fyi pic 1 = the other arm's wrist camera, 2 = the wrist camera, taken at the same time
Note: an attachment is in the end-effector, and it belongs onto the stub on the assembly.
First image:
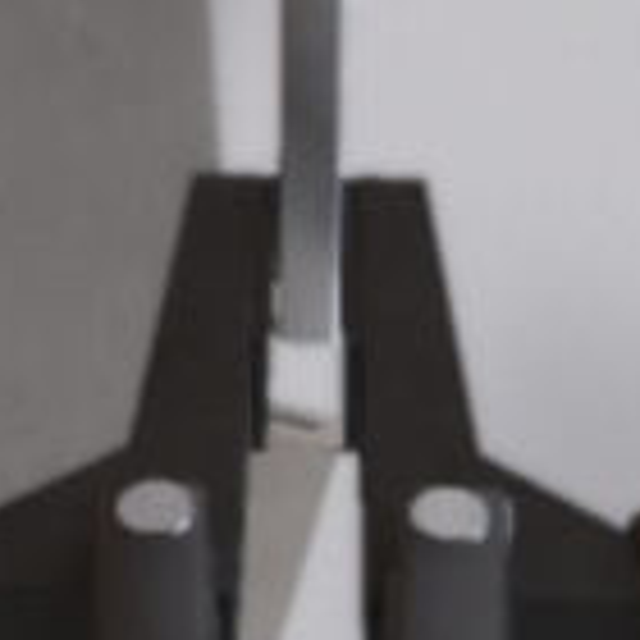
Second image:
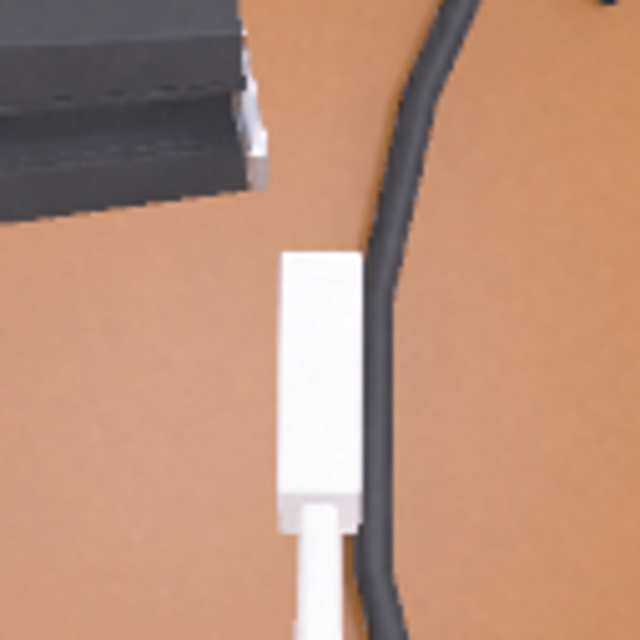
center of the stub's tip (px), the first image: (306, 341)
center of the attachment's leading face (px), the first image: (288, 419)
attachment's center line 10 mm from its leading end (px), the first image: (258, 520)
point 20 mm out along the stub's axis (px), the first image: (302, 533)
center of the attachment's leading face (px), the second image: (320, 276)
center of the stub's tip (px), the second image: (259, 174)
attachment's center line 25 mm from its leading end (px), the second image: (318, 570)
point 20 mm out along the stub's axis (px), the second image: (296, 361)
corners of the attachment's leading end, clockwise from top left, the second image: (280, 249), (359, 249), (357, 301), (281, 301)
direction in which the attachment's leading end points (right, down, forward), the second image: [0.00, -0.92, 0.38]
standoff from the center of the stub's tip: 10.6 mm
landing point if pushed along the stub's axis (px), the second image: (299, 180)
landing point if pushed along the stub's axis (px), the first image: (290, 317)
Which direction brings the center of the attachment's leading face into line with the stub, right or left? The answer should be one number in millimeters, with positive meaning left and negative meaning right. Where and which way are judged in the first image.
-1.4
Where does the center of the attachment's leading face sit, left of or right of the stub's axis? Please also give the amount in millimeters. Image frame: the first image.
left, 1.4 mm
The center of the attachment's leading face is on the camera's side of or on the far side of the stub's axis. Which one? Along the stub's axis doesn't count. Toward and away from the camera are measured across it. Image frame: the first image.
far side
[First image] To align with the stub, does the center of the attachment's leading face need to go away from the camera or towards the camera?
towards
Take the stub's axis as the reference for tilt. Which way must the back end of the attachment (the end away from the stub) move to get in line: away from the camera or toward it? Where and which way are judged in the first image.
Away from the camera
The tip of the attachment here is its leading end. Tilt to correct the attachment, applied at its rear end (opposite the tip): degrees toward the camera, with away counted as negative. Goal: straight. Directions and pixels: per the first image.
-9.7°
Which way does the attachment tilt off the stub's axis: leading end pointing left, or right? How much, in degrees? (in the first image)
right, 14.6°
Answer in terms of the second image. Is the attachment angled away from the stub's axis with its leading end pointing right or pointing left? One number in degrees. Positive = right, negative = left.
10.9
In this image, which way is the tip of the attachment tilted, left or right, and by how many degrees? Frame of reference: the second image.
Right, 10.9 degrees
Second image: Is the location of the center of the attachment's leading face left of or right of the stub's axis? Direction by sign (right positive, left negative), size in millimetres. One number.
3.1
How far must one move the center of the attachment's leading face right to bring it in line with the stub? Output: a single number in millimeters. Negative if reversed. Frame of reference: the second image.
-3.1
